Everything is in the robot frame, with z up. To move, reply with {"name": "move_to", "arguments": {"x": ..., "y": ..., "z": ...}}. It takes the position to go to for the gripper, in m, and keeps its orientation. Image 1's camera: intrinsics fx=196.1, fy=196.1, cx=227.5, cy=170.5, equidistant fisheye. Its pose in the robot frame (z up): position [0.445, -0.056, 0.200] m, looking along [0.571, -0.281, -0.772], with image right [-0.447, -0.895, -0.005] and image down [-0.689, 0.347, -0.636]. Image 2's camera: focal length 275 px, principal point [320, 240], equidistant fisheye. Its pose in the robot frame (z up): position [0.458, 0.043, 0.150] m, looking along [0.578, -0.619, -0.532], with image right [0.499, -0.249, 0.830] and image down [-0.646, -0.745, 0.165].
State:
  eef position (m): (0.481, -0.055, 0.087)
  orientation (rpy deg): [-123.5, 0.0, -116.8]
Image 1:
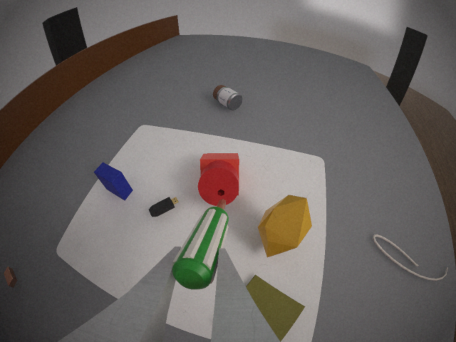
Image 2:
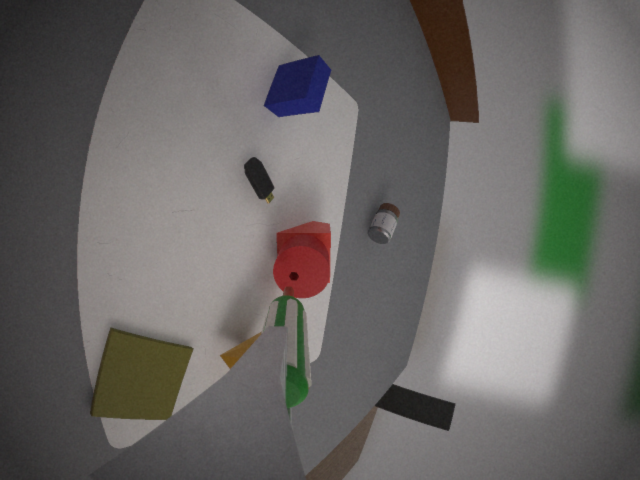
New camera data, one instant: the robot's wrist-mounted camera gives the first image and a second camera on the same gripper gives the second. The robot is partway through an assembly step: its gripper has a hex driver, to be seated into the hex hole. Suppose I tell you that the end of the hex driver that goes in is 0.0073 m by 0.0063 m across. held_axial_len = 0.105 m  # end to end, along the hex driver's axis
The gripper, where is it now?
(0.481, -0.055, 0.087)
